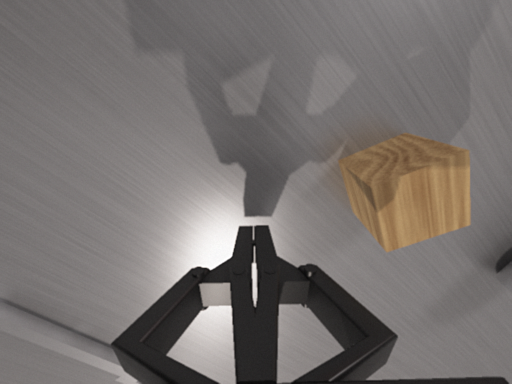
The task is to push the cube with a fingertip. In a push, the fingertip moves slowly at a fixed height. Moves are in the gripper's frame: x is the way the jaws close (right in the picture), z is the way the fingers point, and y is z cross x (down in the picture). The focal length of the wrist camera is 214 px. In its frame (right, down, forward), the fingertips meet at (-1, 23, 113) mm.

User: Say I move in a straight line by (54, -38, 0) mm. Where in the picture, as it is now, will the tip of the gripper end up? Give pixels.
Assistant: (371, 163)

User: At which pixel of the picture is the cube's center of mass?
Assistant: (396, 188)

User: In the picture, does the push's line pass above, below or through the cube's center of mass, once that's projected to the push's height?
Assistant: Above it

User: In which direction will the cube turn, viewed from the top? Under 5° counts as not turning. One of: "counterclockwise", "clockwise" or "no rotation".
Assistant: clockwise

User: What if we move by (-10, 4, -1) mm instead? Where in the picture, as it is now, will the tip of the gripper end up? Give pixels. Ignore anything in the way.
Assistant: (235, 243)

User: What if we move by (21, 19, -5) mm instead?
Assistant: (291, 268)

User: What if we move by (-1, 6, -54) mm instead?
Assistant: (251, 355)
